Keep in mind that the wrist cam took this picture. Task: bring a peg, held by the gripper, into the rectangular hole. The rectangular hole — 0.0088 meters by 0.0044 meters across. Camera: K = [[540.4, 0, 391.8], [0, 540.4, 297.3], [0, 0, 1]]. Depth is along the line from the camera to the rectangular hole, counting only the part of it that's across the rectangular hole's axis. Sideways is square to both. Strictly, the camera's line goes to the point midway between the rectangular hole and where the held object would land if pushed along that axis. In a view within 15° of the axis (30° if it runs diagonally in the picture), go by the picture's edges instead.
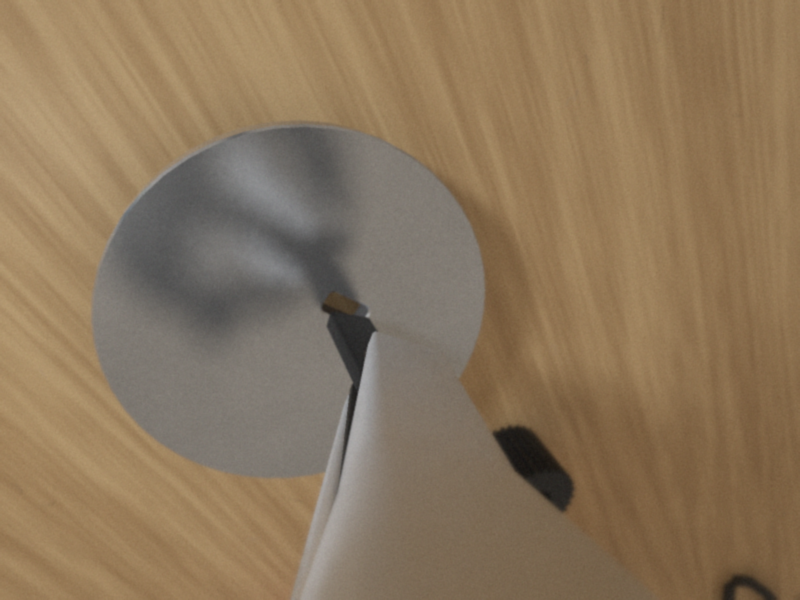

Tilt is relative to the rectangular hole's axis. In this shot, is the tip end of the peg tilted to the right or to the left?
It's tilted to the left.

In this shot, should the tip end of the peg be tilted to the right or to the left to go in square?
It should be tilted to the right.

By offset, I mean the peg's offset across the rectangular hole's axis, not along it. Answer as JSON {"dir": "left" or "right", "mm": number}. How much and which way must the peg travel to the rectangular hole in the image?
{"dir": "right", "mm": 1}

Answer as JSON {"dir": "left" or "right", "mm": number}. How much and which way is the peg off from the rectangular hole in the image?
{"dir": "left", "mm": 1}

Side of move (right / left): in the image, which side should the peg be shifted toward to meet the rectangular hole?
Right

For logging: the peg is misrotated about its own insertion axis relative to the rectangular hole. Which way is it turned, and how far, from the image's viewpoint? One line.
counterclockwise 15 degrees

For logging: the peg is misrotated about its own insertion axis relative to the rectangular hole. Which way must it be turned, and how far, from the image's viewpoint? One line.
clockwise 15 degrees
